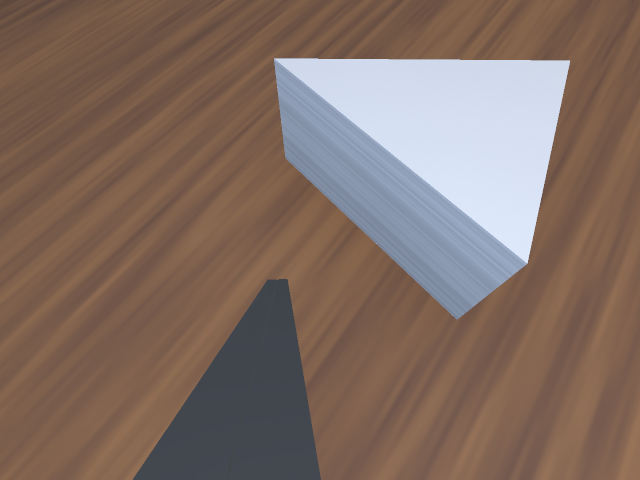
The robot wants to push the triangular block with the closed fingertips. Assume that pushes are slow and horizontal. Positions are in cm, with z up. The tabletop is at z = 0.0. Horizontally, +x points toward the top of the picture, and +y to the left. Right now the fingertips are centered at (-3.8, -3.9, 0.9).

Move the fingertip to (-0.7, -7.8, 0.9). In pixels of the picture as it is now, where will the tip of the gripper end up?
(410, 199)

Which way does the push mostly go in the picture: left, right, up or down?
right

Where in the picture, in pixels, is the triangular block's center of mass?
(428, 166)

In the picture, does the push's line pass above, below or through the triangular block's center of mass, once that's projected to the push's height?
Through it

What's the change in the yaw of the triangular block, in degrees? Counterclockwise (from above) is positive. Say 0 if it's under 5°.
0

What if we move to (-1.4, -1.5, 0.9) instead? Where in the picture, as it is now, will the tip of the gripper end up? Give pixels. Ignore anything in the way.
(204, 220)
